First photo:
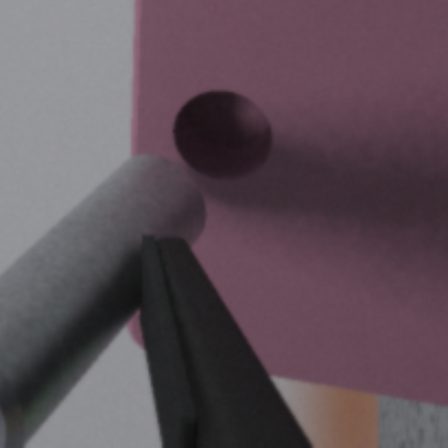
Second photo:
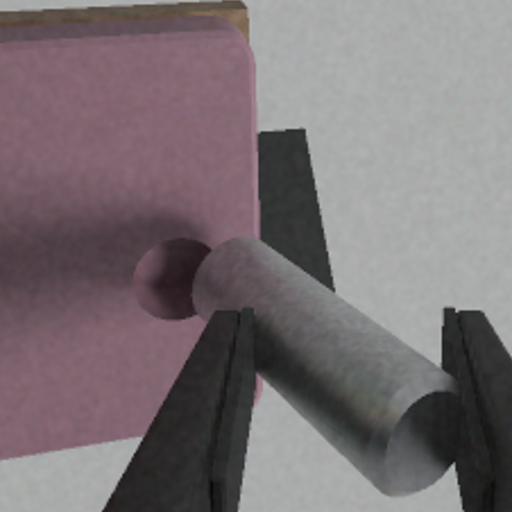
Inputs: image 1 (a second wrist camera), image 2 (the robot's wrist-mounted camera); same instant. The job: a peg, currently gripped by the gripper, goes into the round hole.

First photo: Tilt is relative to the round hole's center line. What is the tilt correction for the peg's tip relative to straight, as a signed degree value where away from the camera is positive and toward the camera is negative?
+4°
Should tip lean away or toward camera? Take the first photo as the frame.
away
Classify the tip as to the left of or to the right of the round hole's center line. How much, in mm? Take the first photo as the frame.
6.4 mm left
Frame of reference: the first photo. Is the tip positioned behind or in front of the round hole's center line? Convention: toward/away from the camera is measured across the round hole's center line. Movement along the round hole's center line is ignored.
Behind
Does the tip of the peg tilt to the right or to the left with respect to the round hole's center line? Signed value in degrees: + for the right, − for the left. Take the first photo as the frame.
19
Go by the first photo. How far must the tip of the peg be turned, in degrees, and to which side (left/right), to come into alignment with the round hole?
19 degrees, left
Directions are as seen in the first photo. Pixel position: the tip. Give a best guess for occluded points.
(163, 196)
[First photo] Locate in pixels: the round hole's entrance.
(222, 135)
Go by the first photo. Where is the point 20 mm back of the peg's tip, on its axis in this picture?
(88, 274)
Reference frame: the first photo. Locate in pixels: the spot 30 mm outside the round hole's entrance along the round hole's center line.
(206, 254)
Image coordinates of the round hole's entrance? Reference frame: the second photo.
(178, 279)
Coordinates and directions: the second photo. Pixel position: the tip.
(231, 278)
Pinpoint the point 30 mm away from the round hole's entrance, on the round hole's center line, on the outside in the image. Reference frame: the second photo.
(197, 394)
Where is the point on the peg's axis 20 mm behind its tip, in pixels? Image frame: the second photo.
(302, 338)
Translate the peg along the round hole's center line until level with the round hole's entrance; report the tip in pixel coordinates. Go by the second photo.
(221, 246)
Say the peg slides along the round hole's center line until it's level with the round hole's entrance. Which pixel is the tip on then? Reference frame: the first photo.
(172, 159)
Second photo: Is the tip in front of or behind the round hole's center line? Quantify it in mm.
3.6 mm in front
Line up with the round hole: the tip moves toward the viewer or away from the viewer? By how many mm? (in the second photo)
3.6 mm away
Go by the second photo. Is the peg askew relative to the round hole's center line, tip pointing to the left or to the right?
Left
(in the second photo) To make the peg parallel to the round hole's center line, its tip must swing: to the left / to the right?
Right
